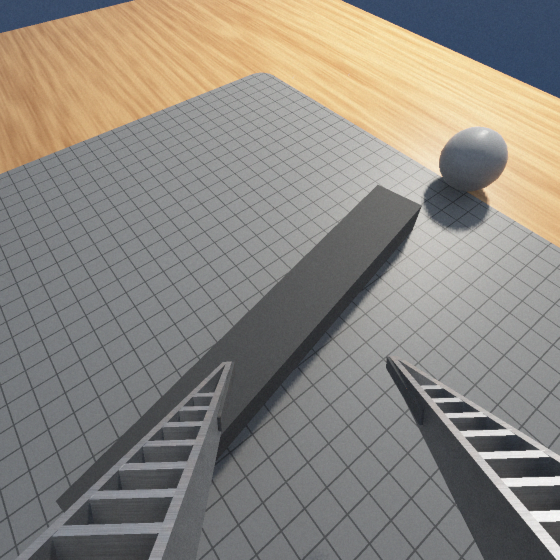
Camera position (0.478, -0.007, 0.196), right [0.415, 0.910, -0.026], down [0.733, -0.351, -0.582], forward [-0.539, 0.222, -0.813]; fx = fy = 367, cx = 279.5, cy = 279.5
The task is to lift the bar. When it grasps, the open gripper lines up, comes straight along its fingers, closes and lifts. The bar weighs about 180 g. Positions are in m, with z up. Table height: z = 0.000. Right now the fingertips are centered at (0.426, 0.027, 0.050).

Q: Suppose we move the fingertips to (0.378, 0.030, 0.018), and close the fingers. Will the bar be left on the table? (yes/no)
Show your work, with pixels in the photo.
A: Open fingertips: (217, 313) and (329, 309)
Their height above the table: 0.018 m
Way in: a finger hits the bar at (331, 308).
Answer: yes

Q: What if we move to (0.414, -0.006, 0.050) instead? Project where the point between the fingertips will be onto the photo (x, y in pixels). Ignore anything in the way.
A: (227, 371)

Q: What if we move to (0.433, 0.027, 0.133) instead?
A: (340, 246)

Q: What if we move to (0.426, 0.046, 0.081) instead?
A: (360, 309)

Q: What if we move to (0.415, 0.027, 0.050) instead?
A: (298, 341)

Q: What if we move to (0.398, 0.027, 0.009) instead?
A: (283, 349)

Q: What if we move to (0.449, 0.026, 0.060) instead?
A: (338, 410)
